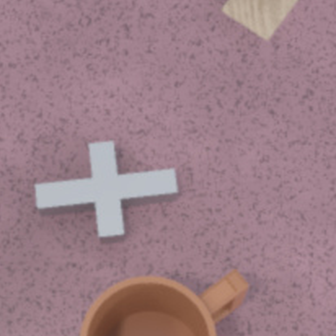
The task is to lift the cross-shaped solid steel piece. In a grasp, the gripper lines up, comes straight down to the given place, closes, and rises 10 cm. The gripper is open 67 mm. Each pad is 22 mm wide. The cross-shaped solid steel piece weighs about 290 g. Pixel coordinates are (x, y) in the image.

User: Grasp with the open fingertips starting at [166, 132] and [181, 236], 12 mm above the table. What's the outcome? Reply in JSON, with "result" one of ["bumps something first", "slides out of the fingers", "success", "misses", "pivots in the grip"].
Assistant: {"result": "success"}
